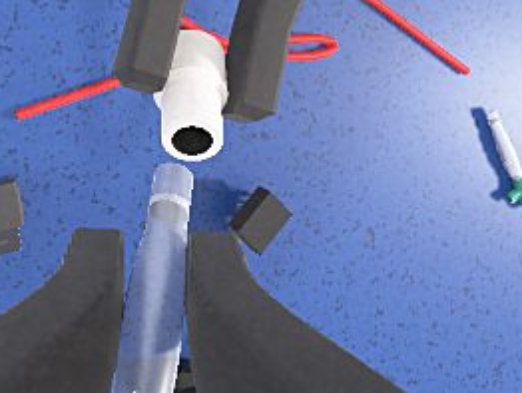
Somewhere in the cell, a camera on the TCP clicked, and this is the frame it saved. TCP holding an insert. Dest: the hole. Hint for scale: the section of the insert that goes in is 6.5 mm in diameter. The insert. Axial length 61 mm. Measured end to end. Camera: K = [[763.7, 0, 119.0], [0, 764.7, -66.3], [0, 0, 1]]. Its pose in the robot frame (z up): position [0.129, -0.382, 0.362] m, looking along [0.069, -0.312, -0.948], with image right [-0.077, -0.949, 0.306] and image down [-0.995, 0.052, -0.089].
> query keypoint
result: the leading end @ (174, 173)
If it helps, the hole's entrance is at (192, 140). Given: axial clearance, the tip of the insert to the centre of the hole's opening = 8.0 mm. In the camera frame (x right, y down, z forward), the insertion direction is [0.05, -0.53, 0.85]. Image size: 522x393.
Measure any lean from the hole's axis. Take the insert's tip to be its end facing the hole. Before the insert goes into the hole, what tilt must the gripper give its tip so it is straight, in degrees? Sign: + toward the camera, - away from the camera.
-7.3°
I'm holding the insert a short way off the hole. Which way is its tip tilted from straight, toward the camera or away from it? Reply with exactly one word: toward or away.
toward
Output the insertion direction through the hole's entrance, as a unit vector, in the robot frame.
[0.58, -0.34, -0.74]
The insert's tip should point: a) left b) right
a
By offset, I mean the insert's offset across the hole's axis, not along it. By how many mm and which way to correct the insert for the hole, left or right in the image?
3.2 mm right
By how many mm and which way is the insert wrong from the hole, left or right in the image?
3.2 mm left
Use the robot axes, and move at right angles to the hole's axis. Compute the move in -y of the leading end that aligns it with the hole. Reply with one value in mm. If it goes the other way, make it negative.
3.1
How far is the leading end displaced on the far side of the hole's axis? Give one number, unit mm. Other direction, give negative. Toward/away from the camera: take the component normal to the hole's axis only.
-0.8
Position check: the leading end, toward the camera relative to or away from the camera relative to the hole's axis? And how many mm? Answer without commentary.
Toward, 0.8 mm
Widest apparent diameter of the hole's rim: 42 px
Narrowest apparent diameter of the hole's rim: 29 px
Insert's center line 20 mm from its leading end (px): (156, 290)
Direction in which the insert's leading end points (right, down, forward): [0.18, -0.63, 0.76]
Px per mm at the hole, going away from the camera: 4.0
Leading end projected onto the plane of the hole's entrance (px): (173, 137)
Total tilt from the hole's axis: 10.7 degrees
